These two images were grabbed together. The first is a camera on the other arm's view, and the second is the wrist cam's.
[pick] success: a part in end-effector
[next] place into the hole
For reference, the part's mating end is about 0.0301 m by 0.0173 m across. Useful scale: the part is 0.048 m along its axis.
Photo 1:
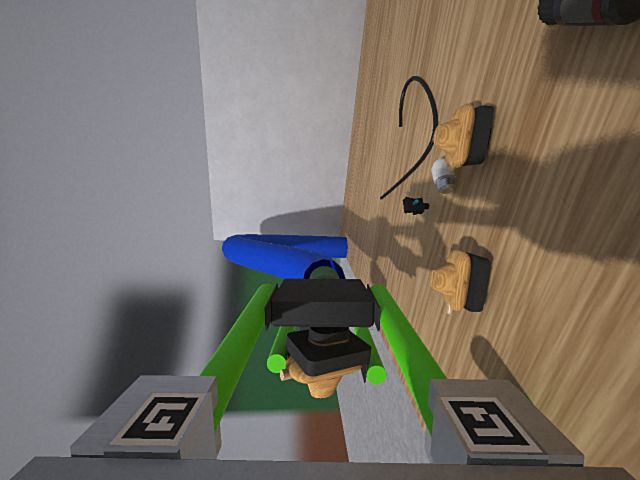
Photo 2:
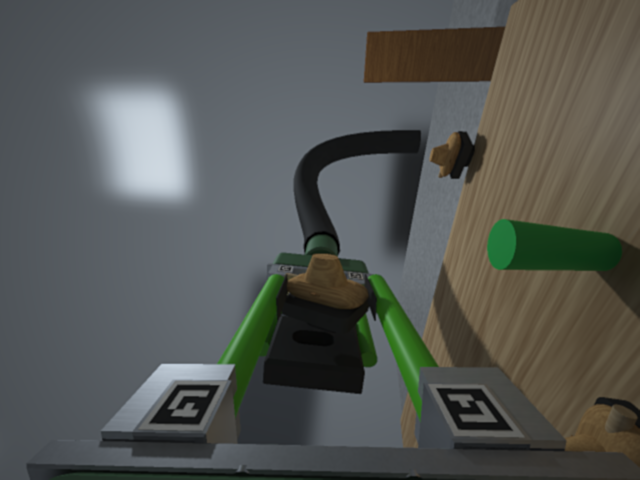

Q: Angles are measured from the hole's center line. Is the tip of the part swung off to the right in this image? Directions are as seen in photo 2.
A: Yes.

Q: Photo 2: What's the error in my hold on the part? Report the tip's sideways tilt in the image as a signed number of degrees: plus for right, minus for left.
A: 6°

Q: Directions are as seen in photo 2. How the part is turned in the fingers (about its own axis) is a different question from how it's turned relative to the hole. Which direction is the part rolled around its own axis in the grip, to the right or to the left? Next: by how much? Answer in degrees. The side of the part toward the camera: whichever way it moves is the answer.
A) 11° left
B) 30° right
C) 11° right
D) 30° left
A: D

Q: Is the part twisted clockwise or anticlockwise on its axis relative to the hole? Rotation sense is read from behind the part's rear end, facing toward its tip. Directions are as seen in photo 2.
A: Clockwise

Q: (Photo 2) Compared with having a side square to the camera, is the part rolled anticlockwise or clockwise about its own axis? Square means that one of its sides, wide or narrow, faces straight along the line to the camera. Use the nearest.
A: Clockwise
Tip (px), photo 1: (330, 327)
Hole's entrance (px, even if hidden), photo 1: (319, 311)
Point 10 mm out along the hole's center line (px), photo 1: (319, 325)
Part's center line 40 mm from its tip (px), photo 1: (323, 381)
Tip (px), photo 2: (325, 323)
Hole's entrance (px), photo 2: (313, 337)
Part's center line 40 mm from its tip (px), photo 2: (325, 268)
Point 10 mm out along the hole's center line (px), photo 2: (314, 324)
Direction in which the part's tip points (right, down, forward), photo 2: [0.01, 0.98, 0.21]
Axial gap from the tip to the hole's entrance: 11 mm
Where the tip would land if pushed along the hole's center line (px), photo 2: (324, 338)
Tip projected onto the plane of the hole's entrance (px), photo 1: (330, 311)
